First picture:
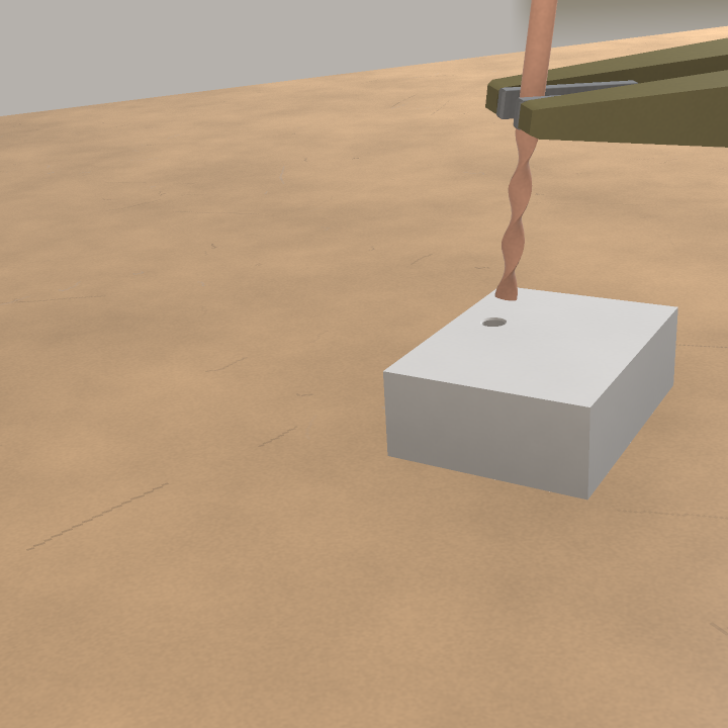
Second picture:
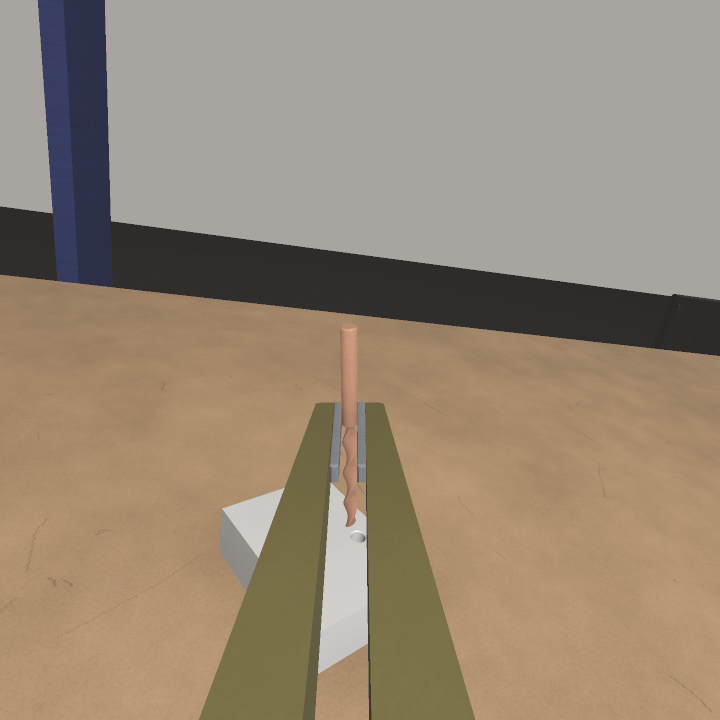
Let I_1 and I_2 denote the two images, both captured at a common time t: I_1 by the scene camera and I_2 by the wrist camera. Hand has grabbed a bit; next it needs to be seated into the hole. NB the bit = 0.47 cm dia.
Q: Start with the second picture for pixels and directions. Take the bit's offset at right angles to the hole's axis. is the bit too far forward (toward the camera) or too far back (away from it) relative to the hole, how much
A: too far forward, 1.6 mm
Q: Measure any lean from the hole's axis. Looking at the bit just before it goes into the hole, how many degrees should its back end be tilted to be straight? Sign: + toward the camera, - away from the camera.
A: -4°
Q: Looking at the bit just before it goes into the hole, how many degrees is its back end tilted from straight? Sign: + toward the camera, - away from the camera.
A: +4°
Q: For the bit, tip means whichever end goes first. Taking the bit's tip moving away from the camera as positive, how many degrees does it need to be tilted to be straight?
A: -4°
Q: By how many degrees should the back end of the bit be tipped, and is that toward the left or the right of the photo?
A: 9°, toward the right.
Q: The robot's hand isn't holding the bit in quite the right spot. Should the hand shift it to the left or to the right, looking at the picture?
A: It should shift it to the right.
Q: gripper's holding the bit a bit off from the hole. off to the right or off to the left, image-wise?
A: to the left
